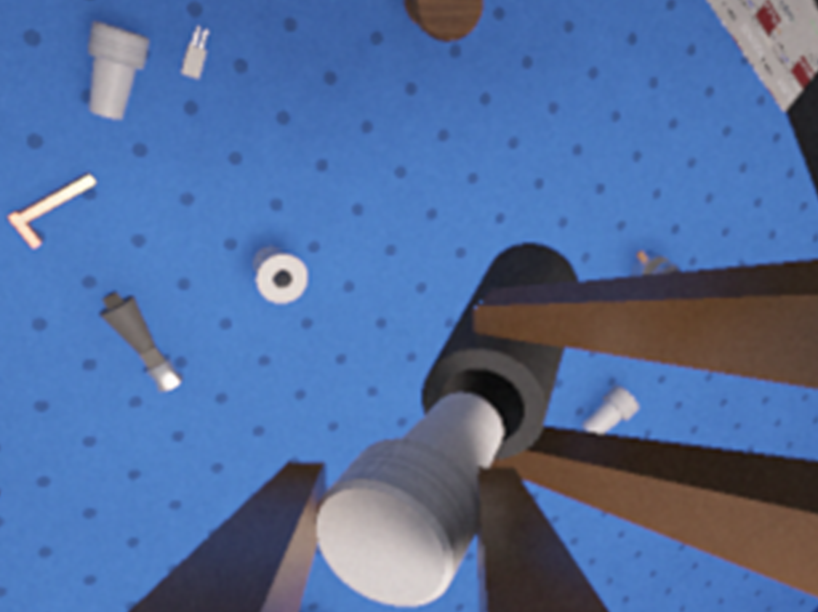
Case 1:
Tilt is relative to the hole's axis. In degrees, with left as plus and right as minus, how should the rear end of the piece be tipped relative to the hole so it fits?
-7°
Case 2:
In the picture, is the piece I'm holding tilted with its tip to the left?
No
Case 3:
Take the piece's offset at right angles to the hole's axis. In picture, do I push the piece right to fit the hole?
Yes
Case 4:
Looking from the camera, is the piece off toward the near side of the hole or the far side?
Near side
